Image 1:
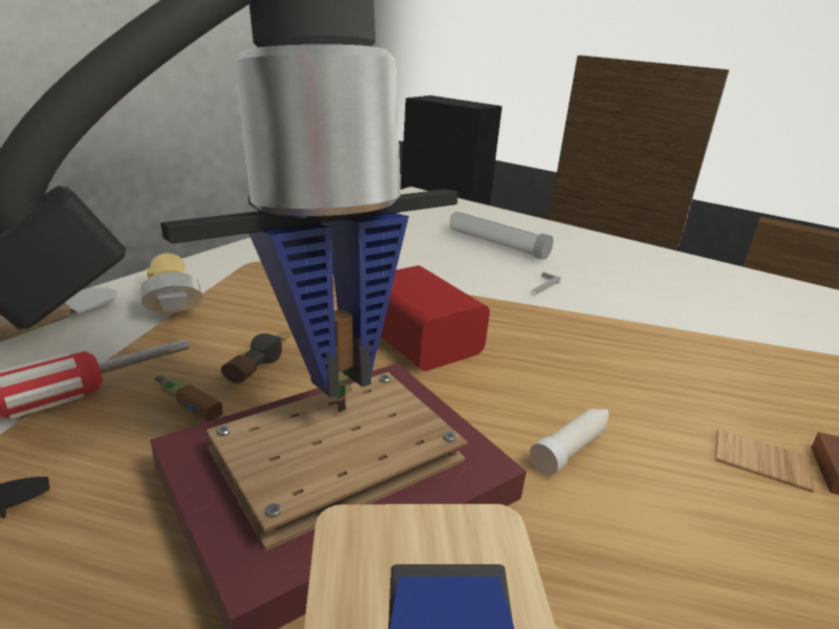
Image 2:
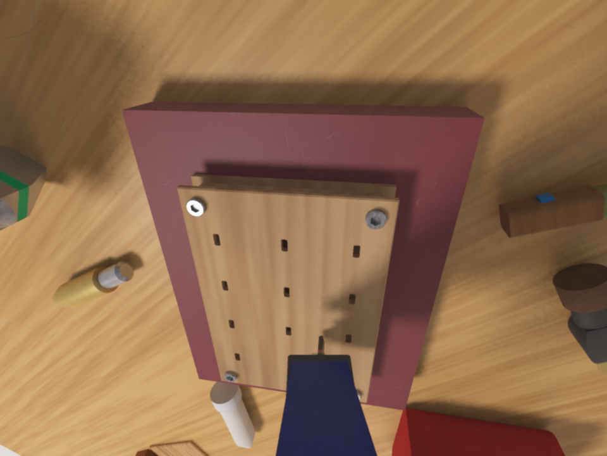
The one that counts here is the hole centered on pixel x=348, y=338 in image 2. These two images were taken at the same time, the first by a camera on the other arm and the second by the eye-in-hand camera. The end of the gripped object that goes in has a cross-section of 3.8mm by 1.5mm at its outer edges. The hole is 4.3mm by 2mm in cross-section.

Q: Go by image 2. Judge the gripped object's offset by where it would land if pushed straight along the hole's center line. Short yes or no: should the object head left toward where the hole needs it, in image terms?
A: No
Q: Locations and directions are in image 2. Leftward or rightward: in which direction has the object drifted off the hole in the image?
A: Leftward
